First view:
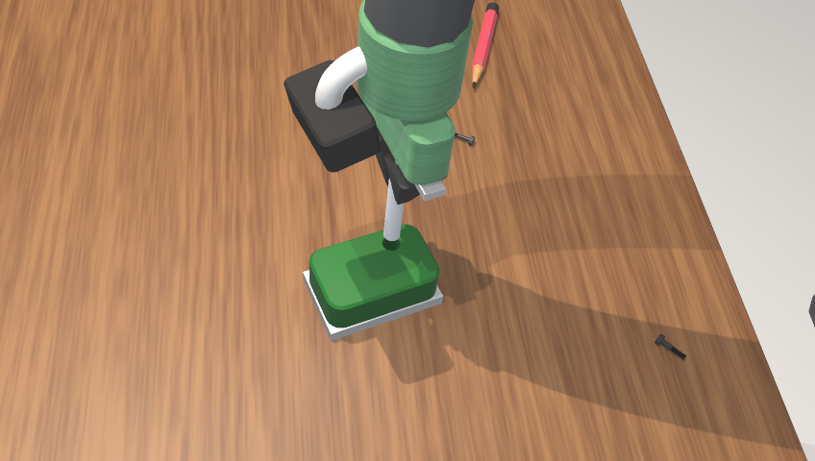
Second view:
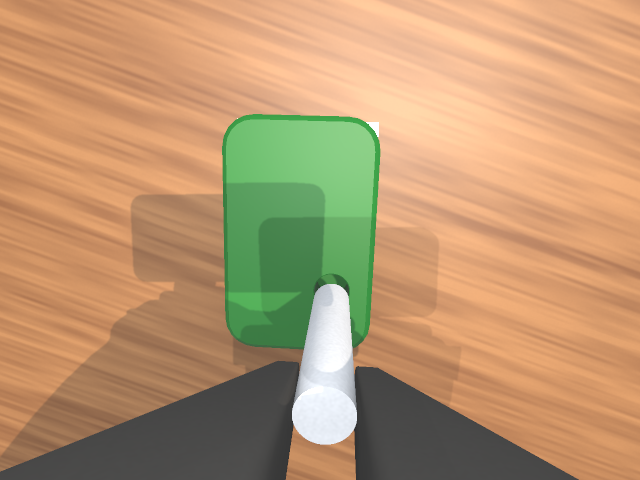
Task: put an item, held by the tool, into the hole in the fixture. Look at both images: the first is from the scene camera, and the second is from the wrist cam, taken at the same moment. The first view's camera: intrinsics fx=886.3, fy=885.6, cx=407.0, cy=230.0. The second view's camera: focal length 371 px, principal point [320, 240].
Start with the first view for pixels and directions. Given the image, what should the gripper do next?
It's lined up and straight, so guide it straight in.
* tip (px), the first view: [391, 234]
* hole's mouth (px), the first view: [391, 243]
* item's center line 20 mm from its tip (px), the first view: [393, 215]
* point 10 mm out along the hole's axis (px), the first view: [392, 233]
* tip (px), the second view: [331, 300]
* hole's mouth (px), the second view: [331, 291]
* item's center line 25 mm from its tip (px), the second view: [329, 338]
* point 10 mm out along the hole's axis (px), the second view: [330, 302]
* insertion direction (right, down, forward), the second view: [0.05, -0.19, 0.98]
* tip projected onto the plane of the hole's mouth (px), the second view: [331, 290]
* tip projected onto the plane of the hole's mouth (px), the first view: [390, 243]

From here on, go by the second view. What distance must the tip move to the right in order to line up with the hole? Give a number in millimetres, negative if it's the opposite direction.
-0.1
